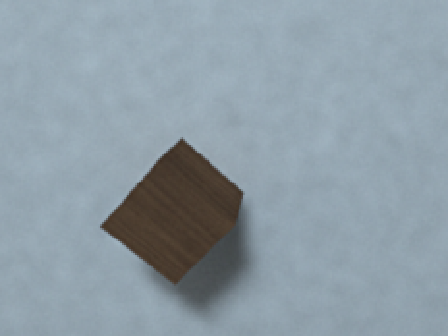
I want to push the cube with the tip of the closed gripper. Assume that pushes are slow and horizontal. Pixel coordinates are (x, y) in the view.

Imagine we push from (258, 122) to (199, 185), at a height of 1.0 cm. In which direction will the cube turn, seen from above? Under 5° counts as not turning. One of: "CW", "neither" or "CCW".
neither
